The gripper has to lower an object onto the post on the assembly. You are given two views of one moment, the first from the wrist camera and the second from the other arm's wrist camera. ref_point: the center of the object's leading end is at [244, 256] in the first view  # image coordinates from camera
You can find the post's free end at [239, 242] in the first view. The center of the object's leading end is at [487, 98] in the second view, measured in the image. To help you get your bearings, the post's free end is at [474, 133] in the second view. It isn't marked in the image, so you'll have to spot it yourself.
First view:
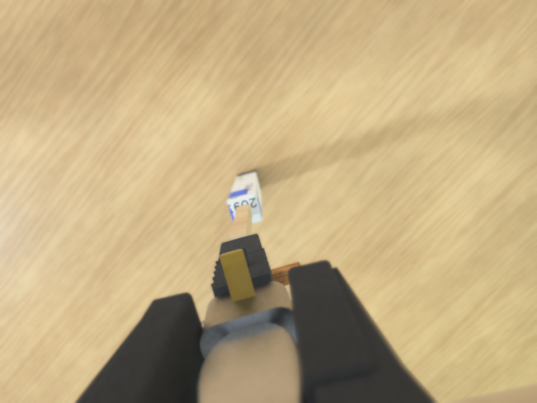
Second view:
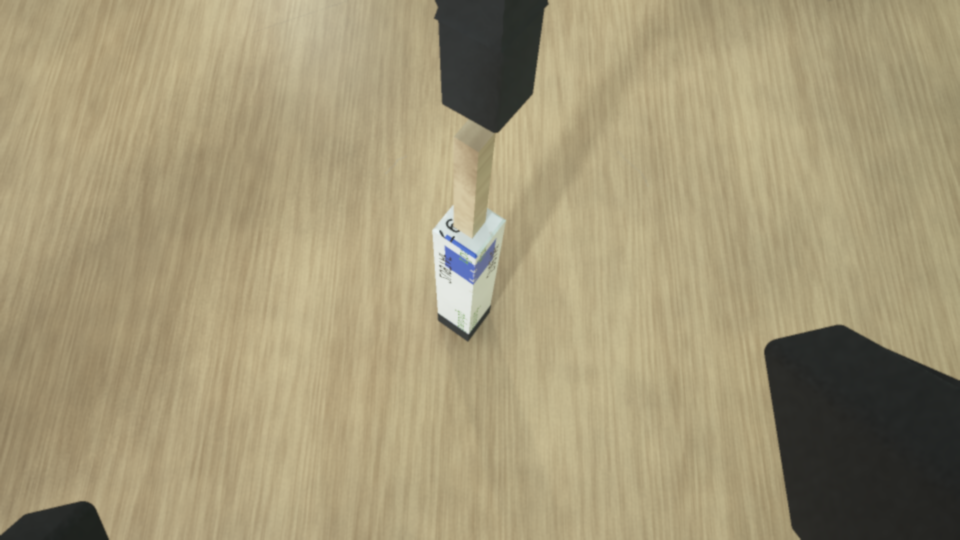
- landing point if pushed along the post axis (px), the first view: [245, 244]
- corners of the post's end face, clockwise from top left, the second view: [471, 115], [496, 131], [478, 152], [453, 136]
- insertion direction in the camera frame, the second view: [-0.03, 0.35, 0.93]
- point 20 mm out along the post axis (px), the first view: [235, 270]

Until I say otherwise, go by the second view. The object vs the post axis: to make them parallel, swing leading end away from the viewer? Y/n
yes

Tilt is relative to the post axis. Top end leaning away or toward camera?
away
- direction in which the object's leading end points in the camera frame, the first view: [-0.09, -0.13, 0.99]
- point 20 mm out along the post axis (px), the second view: [479, 56]
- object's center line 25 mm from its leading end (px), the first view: [247, 290]

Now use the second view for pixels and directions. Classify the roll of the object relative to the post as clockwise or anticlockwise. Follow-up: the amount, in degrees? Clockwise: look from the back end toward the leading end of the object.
0°

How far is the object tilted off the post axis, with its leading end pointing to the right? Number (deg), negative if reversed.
1

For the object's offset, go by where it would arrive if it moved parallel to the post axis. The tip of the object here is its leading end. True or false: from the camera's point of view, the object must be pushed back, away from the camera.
False
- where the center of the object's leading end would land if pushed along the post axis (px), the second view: [484, 131]

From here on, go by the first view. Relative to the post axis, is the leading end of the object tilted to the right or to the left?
left

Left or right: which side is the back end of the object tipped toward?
Right
